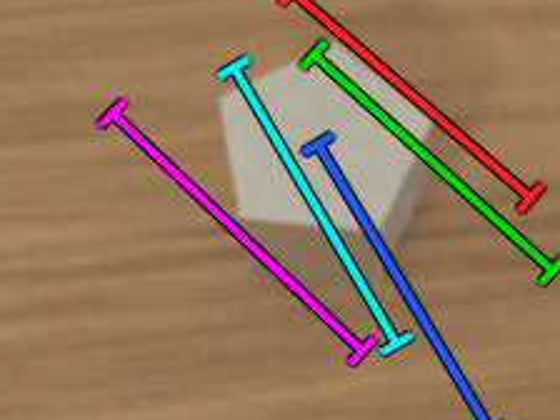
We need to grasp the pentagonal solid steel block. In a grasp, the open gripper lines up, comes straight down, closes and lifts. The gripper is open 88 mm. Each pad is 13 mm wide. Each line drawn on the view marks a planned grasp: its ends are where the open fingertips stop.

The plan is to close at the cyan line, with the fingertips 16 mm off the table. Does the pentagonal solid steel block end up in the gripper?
Yes.
